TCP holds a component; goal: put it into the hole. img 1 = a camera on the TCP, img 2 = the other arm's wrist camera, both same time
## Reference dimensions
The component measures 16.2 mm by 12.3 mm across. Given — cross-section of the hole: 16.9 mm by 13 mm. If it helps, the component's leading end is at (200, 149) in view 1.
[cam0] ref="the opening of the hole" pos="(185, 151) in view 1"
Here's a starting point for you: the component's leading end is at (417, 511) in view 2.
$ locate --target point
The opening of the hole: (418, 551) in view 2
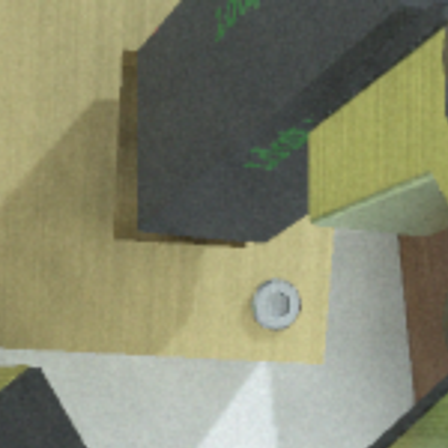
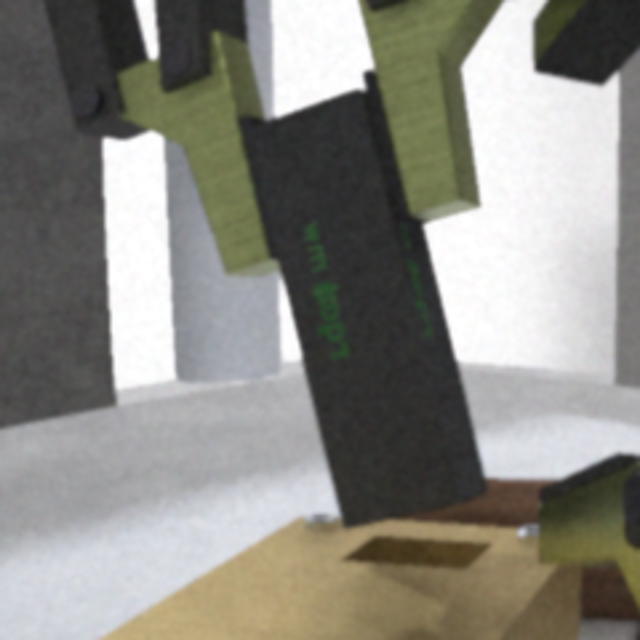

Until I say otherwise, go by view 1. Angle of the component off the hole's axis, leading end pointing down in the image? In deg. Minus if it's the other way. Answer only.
15
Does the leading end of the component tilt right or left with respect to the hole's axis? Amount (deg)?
7 deg left
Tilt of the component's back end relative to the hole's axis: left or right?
right
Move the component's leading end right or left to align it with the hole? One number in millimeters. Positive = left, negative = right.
0.2
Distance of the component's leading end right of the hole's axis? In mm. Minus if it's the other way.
0.2
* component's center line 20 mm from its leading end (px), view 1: (282, 76)
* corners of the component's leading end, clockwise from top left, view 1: (136, 52), (264, 68), (264, 244), (136, 232)
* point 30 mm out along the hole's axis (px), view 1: (269, 140)
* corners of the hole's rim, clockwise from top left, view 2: (339, 560), (375, 535), (492, 543), (465, 569)
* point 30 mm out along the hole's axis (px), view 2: (414, 323)
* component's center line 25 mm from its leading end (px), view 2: (372, 325)
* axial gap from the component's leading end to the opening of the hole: 5.4 mm
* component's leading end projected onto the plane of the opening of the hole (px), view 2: (418, 551)
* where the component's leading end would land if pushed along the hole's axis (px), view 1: (187, 151)
